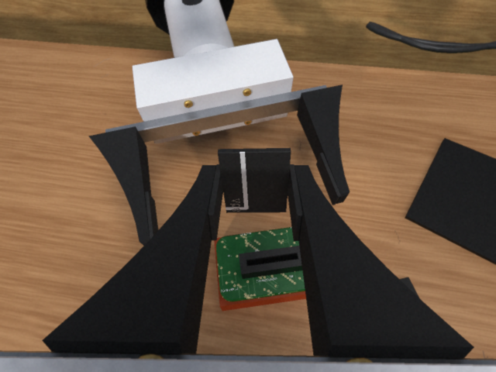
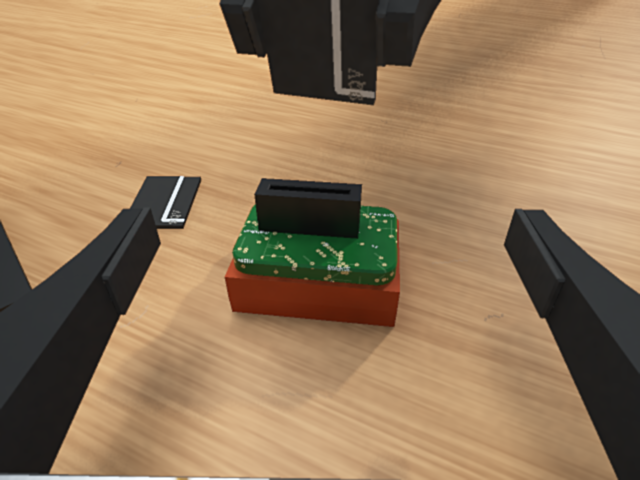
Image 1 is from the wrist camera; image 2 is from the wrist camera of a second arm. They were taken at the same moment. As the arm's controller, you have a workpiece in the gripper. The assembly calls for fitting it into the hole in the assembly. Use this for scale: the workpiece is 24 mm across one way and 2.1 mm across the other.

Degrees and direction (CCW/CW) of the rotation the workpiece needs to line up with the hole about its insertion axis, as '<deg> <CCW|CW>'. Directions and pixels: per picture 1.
8 CCW
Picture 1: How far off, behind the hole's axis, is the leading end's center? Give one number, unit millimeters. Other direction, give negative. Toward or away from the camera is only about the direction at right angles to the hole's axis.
+11
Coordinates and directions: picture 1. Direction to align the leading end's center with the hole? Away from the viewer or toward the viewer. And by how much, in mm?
toward, 11 mm
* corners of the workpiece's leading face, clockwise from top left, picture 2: (276, 88), (375, 100), (373, 106), (273, 94)
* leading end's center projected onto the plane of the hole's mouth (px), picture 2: (323, 214)
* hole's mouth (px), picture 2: (309, 189)
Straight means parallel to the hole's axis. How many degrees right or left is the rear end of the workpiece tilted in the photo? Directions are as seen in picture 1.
3° left.
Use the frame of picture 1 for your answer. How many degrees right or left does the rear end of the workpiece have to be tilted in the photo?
3° right.
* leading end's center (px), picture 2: (323, 97)
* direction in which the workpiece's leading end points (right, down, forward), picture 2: [0.06, 0.58, 0.81]
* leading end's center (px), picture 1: (256, 210)
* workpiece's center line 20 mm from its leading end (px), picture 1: (254, 175)
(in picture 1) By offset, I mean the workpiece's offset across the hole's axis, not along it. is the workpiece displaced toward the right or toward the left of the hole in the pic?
toward the left
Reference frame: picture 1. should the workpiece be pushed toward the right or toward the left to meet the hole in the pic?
toward the right
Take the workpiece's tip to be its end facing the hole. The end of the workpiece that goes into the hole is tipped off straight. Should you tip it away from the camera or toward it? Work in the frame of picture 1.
away
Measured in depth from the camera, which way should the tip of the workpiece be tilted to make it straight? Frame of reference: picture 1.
Away from the camera
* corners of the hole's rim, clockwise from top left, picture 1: (246, 260), (296, 253), (298, 258), (247, 265)
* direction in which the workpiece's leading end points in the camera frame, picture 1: [0.04, 0.68, 0.73]
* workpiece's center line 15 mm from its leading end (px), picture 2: (319, 35)
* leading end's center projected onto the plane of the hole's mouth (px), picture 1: (256, 235)
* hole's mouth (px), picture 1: (272, 259)
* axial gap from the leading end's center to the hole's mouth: 33 mm
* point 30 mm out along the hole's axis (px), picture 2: (306, 90)
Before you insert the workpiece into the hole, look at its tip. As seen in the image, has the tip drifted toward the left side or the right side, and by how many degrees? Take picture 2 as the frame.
The right side, 3 degrees
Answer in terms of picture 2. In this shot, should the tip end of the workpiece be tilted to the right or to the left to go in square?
It should be tilted to the left.
